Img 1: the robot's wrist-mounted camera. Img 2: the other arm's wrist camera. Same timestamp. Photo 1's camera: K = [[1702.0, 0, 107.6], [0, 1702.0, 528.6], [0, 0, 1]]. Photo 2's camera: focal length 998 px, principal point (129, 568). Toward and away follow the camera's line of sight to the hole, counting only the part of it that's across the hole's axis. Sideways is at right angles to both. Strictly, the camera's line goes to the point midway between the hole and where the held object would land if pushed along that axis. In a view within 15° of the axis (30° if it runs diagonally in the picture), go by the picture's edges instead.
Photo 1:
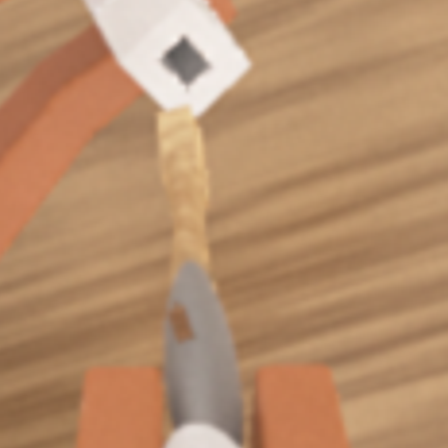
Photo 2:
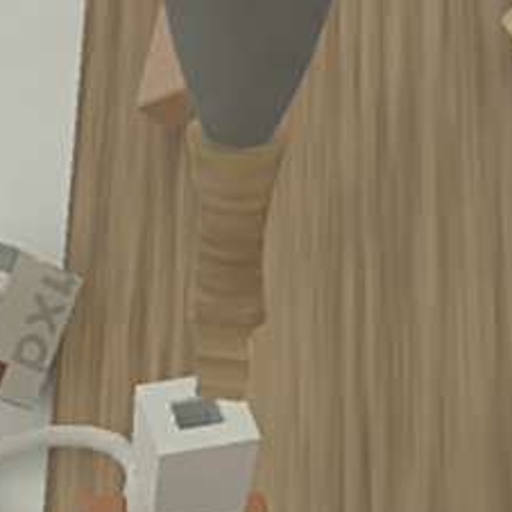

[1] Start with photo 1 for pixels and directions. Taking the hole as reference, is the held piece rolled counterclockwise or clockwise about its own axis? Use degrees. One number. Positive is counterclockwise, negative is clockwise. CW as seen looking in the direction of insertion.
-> -24
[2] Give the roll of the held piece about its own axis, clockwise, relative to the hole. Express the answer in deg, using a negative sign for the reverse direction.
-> +24
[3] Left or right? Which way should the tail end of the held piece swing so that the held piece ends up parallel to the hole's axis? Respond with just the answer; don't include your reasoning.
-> Right
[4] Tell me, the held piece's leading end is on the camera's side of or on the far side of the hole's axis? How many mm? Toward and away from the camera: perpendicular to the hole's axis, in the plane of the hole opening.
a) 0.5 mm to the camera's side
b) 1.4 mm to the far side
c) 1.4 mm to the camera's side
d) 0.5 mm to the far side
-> b
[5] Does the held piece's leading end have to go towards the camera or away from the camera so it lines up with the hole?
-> Towards
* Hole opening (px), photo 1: (185, 63)
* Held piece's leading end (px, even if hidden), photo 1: (179, 124)
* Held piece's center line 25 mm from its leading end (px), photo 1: (190, 239)
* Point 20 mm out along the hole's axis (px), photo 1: (235, 141)
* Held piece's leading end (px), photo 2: (222, 387)
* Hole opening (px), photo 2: (197, 411)
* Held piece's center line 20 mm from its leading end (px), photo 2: (230, 256)
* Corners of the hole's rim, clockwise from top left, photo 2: (169, 402), (214, 394), (224, 421), (179, 428)
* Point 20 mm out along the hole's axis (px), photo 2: (217, 267)
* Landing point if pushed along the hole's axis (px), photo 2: (213, 439)
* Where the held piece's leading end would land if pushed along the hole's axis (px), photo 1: (161, 93)
